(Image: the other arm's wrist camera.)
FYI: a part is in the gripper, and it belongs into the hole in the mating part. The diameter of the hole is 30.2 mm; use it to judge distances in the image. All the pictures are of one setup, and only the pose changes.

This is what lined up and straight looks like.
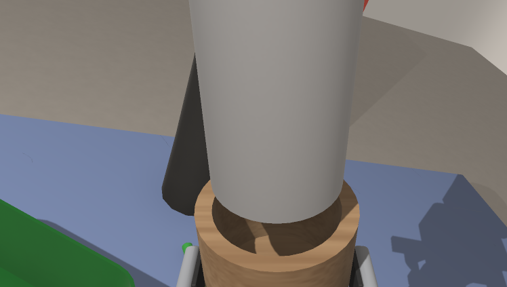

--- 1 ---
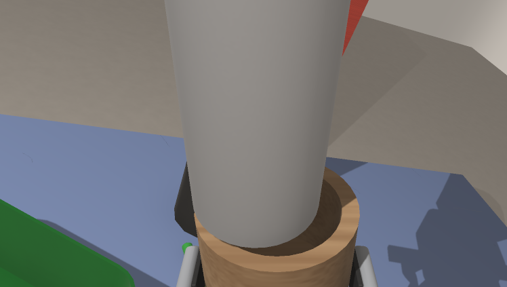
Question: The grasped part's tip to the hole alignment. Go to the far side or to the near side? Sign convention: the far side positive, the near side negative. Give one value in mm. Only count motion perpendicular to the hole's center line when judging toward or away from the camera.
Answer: -1
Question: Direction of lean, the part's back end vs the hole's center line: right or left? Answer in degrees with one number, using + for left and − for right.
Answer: -2.0
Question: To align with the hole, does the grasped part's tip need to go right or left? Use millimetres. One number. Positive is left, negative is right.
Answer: -5
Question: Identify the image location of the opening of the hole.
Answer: (276, 205)
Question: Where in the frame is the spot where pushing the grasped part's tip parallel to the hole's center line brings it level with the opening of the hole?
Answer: (256, 204)

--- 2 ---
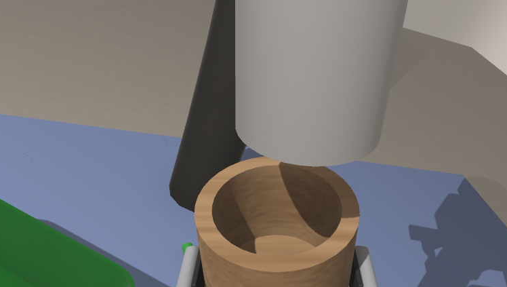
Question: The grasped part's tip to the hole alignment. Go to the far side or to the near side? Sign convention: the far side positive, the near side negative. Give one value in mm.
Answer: 0
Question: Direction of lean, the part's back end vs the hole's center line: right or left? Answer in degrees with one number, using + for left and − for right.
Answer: -2.7
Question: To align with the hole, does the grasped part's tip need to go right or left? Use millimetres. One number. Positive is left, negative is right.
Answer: 6
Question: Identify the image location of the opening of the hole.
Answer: (276, 205)
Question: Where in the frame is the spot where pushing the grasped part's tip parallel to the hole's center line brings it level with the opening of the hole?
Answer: (303, 207)

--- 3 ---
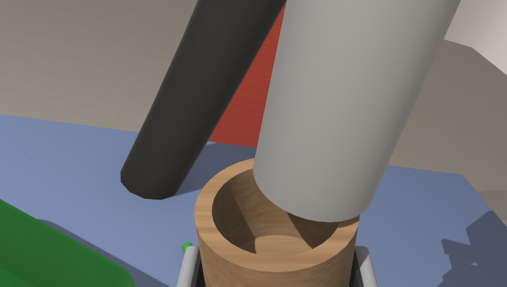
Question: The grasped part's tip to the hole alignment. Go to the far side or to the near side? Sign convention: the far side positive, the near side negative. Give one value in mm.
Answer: -6
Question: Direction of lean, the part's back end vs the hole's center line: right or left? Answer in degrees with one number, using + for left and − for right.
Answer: -10.8
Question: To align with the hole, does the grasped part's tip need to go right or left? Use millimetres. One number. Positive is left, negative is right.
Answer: 8
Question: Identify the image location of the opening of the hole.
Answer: (276, 205)
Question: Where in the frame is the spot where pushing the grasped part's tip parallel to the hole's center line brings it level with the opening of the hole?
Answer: (312, 190)

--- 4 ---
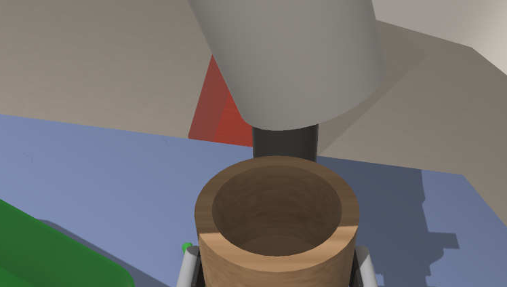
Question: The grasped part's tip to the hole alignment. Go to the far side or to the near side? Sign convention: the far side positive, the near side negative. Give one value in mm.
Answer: -1
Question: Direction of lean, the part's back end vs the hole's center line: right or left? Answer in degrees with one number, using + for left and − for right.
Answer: 19.4
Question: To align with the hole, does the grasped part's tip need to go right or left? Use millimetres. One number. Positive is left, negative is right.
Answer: 6
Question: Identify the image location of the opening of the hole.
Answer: (276, 205)
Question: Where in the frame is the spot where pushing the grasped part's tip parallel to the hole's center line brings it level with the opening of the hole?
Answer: (303, 203)

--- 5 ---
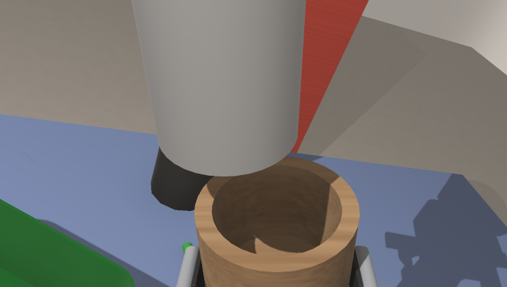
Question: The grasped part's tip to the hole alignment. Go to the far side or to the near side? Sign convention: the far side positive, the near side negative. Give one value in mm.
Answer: -2
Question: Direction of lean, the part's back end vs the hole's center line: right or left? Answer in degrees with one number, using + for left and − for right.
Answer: -1.1
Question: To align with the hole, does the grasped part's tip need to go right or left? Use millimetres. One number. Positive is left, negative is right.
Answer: -10
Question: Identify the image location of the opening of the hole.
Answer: (276, 205)
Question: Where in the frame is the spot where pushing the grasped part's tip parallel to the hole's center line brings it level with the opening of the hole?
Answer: (234, 200)

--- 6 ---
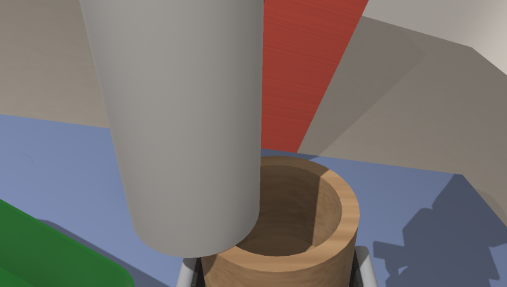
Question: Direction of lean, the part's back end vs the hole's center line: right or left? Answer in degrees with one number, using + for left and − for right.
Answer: -2.2
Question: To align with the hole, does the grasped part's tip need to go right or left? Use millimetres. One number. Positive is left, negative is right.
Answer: -18
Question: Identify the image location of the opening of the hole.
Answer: (276, 205)
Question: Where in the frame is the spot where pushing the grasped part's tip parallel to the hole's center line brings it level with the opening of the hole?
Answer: (196, 210)

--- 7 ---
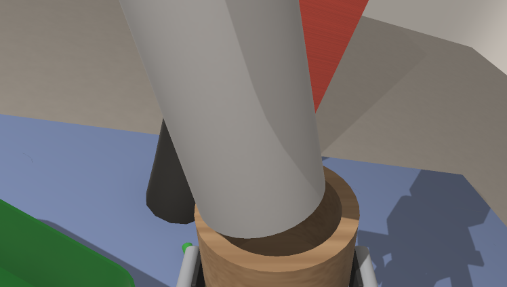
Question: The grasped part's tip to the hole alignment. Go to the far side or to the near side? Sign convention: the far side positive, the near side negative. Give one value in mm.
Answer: 0
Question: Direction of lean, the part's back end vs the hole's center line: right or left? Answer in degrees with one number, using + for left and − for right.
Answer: 9.9
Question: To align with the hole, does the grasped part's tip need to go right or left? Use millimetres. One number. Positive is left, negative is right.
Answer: -4
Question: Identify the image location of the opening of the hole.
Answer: (276, 205)
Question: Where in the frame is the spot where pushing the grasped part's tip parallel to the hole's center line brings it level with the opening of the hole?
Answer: (261, 207)
